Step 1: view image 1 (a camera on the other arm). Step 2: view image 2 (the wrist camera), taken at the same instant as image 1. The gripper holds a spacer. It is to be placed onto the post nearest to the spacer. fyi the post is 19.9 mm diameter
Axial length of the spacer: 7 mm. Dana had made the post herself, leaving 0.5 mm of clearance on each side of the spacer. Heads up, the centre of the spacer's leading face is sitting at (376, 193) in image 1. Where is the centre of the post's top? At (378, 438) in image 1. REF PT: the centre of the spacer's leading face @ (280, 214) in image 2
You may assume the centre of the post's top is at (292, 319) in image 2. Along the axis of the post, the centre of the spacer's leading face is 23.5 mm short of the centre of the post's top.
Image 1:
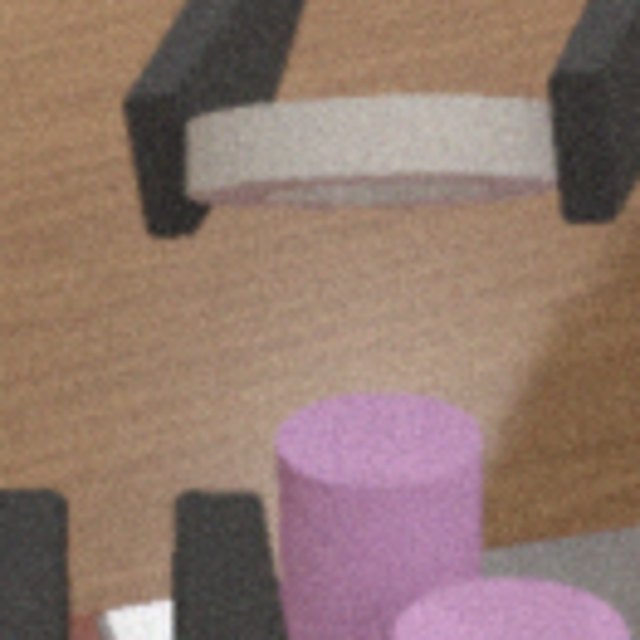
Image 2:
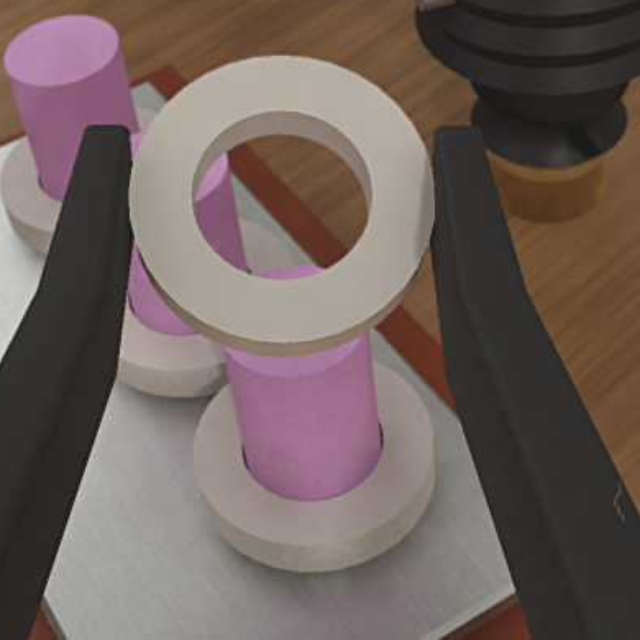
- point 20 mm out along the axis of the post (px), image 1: (377, 248)
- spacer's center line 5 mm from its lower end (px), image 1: (376, 139)
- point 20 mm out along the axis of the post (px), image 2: (275, 210)
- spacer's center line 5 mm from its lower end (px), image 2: (281, 199)
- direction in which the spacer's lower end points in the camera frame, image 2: [0.01, 0.35, 0.94]
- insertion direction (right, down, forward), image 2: [0.13, 0.73, 0.67]
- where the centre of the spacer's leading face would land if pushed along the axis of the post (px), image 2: (301, 343)
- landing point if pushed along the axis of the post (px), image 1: (378, 416)
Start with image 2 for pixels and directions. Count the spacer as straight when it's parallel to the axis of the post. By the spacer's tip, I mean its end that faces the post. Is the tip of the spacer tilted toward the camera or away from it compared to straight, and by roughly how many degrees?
Away from the camera, 27.3°
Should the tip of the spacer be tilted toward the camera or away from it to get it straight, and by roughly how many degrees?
Toward the camera, 27.3°
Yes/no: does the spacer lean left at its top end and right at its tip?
no
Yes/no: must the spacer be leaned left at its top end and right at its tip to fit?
yes
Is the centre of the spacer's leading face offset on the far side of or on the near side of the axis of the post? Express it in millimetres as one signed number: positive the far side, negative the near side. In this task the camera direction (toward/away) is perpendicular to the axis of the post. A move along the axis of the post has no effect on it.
-4.6
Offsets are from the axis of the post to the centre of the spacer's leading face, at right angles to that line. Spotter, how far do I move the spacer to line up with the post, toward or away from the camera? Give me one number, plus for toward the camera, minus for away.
-4.6 mm
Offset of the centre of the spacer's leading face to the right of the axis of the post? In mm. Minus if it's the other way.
+0.6
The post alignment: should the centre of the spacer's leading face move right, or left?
left
